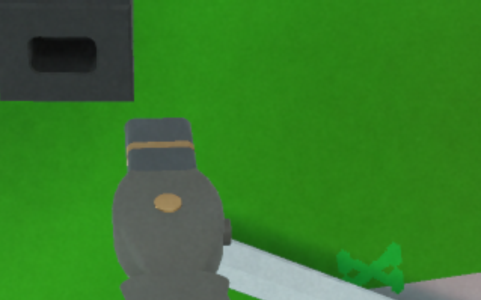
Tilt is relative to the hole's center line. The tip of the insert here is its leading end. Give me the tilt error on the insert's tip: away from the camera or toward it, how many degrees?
Away from the camera, 3°
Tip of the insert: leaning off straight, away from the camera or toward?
Away
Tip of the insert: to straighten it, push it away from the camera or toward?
Toward
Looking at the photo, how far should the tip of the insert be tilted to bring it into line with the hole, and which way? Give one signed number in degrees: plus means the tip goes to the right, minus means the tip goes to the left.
3°
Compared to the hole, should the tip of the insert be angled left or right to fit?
Right.
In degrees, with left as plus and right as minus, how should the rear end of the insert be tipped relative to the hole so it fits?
+3°
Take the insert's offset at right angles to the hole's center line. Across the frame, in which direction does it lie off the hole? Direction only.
right
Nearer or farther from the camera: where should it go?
farther
